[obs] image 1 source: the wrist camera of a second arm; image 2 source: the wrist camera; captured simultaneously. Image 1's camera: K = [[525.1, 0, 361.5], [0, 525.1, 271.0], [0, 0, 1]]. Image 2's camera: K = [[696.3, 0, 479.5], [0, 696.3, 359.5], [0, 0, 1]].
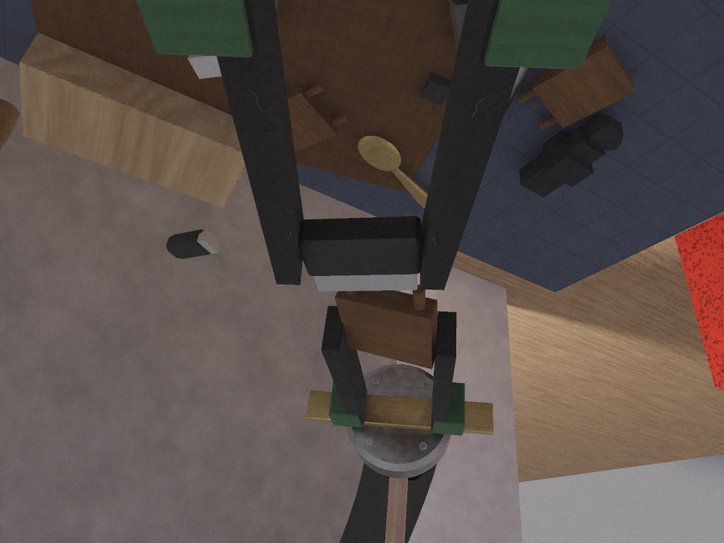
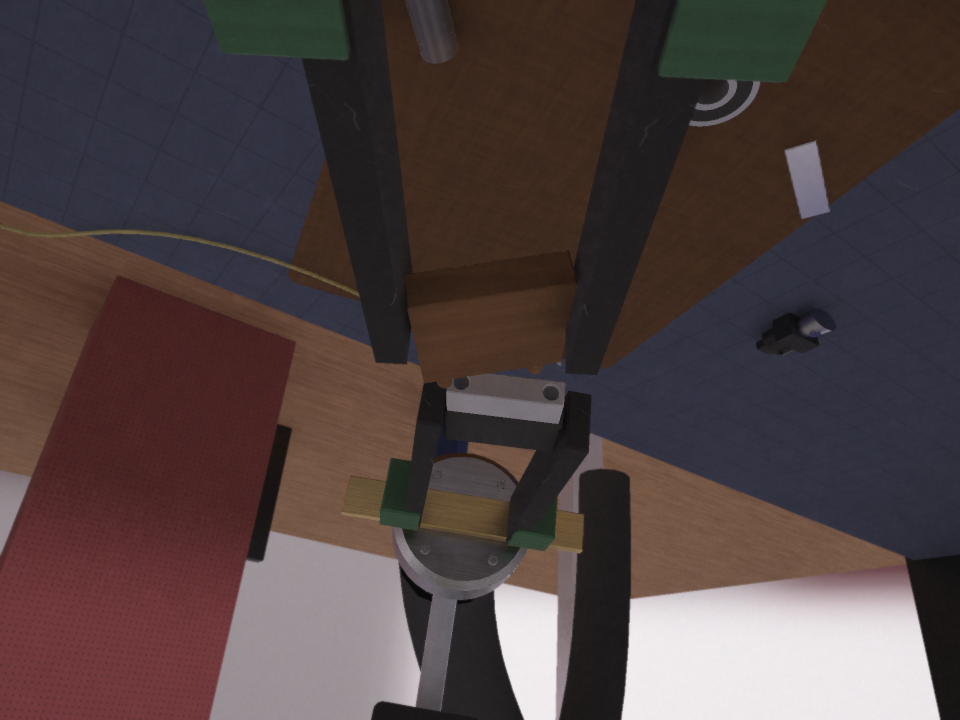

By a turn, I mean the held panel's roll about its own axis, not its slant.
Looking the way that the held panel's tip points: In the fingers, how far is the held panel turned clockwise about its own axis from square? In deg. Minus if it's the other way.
-12
